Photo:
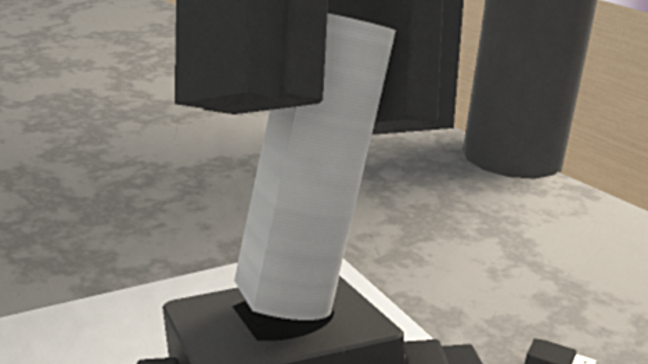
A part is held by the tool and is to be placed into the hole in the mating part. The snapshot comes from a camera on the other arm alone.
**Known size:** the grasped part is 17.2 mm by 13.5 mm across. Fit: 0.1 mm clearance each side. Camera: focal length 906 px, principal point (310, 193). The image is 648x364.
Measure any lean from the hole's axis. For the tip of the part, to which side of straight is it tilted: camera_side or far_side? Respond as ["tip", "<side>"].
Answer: ["tip", "camera_side"]

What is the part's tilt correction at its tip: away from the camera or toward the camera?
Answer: The tip needs 5.7° away from the camera.

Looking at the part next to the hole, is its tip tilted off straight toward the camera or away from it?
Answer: Its tip is tilted off toward the camera.

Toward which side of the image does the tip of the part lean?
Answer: Left
